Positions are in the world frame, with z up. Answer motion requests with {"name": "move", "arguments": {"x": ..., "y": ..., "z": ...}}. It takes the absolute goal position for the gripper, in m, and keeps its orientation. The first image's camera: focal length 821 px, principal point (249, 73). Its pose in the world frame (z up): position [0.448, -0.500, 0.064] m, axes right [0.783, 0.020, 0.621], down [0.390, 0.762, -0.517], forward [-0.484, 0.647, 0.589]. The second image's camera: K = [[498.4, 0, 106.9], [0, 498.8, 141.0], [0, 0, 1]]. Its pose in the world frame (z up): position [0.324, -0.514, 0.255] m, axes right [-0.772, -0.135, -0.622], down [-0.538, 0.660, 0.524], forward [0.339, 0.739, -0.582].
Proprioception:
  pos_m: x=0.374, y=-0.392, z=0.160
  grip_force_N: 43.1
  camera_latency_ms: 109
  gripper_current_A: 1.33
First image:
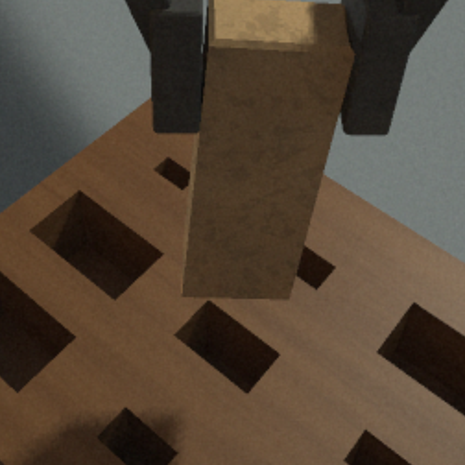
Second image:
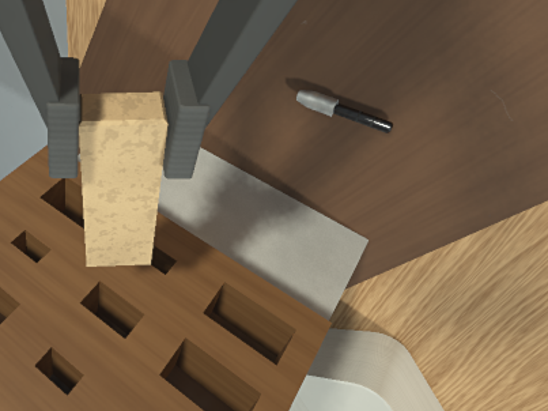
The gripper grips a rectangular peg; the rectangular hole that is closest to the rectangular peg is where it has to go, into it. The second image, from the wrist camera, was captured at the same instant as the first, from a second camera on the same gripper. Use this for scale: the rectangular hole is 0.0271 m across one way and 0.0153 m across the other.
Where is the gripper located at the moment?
x=0.374, y=-0.392, z=0.160
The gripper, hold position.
{"name": "move", "arguments": {"x": 0.374, "y": -0.392, "z": 0.160}}
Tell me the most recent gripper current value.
1.33 A
